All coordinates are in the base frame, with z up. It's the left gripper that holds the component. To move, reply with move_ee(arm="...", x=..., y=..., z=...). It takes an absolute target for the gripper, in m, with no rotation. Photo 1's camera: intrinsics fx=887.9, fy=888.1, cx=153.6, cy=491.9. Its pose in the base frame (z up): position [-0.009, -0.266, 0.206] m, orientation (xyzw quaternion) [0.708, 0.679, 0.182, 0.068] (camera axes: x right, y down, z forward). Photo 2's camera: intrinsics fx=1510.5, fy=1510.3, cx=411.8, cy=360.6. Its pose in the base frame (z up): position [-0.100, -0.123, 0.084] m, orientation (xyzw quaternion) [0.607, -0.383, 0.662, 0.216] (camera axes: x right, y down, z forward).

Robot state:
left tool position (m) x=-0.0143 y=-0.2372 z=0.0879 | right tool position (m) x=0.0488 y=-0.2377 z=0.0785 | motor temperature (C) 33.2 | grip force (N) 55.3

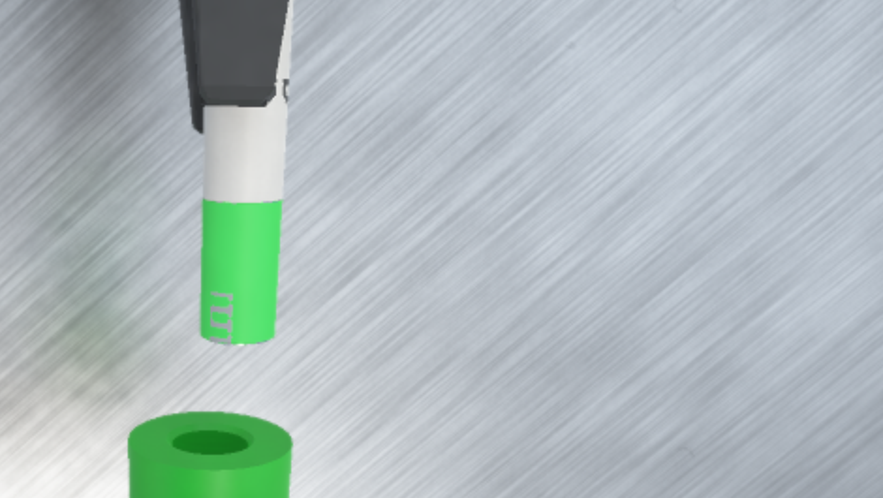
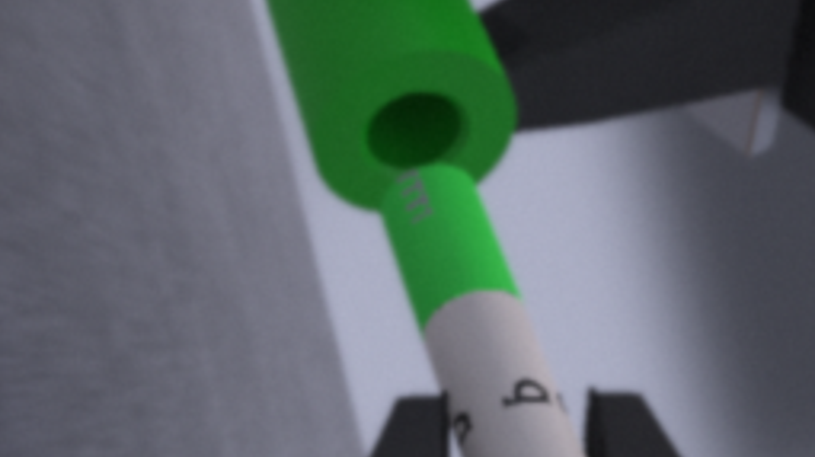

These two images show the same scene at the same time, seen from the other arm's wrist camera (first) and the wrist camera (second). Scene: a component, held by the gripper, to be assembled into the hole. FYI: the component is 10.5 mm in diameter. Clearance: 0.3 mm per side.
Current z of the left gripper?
0.0879 m
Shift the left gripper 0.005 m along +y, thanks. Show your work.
Now at x=-0.0143 y=-0.2372 z=0.0879
Move by x=0.0000 y=0.0050 z=0.0000
x: -0.0143 + 0.0000 = -0.0143
y: -0.2372 + 0.0050 = -0.2322
z: 0.0879 + 0.0000 = 0.0879
=> move_ee(arm="left", x=-0.0143, y=-0.2322, z=0.0879)
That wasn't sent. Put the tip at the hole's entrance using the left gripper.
move_ee(arm="left", x=0.0002, y=-0.2411, z=0.0884)
